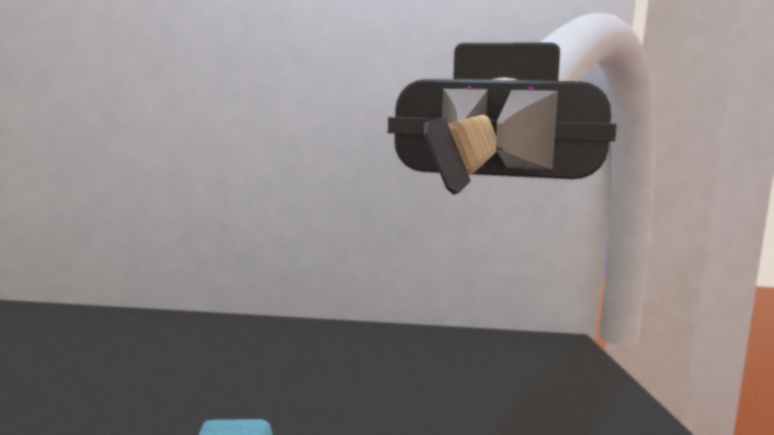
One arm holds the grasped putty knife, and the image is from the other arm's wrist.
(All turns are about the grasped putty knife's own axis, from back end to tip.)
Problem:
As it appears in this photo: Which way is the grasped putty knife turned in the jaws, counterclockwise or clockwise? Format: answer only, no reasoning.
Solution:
counterclockwise
